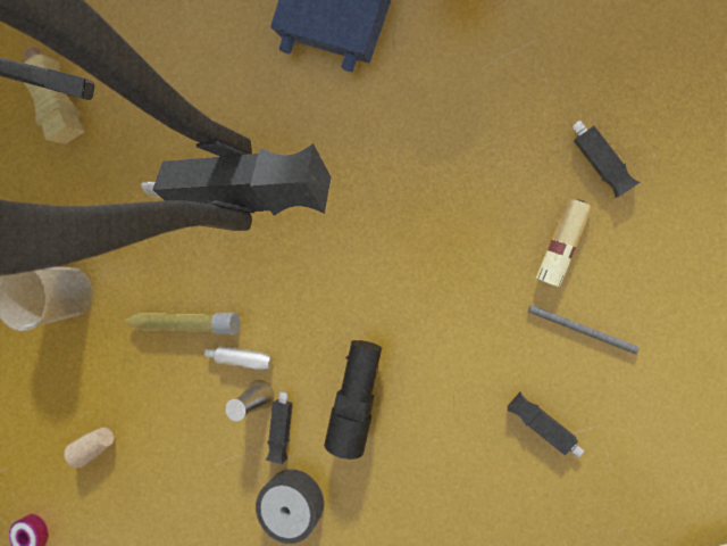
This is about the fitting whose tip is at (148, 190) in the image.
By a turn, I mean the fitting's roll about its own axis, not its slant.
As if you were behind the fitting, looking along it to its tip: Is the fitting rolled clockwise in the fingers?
Yes
